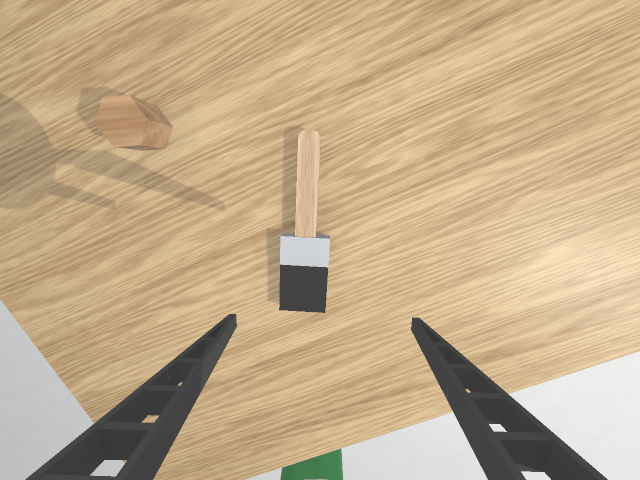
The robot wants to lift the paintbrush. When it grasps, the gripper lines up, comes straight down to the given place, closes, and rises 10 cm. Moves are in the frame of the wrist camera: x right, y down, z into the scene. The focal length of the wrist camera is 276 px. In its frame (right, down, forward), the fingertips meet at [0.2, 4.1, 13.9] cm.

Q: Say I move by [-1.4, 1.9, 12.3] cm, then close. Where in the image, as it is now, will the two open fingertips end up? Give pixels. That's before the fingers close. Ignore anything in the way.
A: [260, 302] and [353, 303]

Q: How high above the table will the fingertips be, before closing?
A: 0.6 cm

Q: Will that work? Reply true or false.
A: true

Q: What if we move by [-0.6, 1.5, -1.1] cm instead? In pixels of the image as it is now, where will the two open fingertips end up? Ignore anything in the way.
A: [217, 358] and [407, 362]

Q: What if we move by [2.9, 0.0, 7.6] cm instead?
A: [303, 291] and [416, 293]

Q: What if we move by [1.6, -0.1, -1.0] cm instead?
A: [263, 323] and [452, 327]

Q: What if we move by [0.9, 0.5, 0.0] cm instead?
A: [253, 329] and [428, 333]
